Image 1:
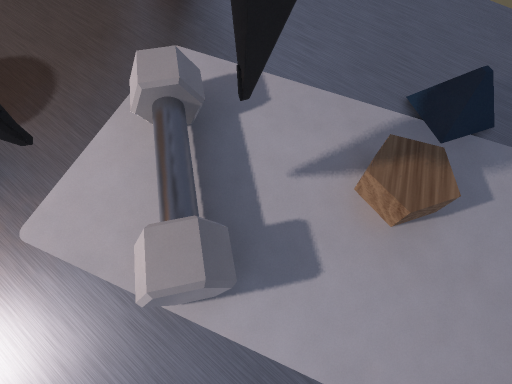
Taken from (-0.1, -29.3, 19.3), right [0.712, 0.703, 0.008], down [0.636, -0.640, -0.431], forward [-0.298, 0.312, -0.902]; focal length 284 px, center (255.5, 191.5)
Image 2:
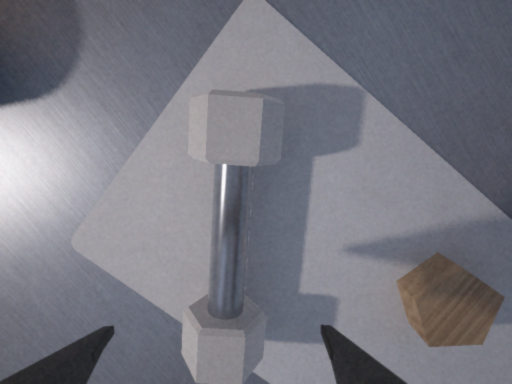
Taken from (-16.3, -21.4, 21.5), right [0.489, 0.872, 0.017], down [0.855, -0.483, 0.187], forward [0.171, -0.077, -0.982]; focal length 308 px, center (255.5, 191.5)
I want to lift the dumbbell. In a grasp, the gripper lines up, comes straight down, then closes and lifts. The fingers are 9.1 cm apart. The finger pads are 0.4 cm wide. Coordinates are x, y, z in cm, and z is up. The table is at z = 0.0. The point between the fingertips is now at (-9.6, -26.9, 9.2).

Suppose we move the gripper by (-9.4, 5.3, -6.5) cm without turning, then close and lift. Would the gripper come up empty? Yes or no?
Yes

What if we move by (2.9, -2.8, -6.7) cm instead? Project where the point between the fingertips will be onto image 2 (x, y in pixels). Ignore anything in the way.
(214, 319)

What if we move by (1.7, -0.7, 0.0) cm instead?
(222, 365)

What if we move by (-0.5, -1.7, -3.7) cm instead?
(194, 294)

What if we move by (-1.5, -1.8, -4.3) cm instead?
(185, 275)

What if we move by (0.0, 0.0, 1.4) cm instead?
(214, 350)

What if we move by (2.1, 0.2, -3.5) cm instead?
(246, 317)

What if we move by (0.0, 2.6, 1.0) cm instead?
(271, 314)

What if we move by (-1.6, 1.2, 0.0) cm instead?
(224, 287)
